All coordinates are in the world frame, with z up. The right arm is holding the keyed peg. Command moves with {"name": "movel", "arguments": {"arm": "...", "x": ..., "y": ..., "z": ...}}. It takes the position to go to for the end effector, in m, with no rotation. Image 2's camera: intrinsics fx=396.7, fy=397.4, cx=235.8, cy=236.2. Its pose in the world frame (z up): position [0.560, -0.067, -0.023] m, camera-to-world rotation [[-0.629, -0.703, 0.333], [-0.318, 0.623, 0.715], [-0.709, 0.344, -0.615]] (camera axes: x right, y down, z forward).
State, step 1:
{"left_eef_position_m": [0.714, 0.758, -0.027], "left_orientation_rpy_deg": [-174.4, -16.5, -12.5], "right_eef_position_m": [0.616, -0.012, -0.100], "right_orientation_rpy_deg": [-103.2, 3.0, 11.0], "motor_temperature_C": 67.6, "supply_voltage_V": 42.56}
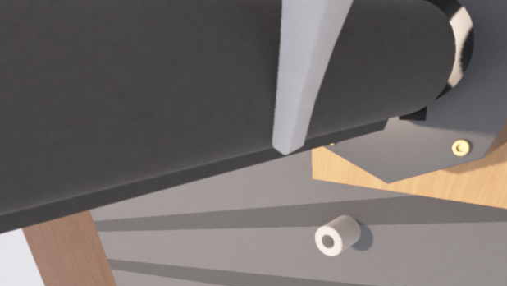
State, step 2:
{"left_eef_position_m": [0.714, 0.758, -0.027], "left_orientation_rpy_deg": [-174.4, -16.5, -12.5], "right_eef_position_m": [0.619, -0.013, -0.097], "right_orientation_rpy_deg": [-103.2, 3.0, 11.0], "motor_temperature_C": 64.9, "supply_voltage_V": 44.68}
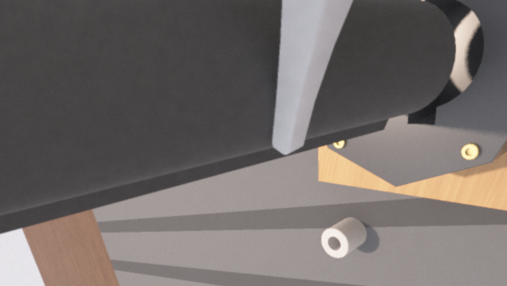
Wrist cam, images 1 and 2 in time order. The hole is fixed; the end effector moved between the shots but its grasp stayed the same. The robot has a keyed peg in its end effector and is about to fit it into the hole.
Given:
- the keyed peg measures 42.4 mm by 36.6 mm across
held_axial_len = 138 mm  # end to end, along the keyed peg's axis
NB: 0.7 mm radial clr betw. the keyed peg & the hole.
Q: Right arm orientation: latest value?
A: [-103.2, 3.0, 11.0]
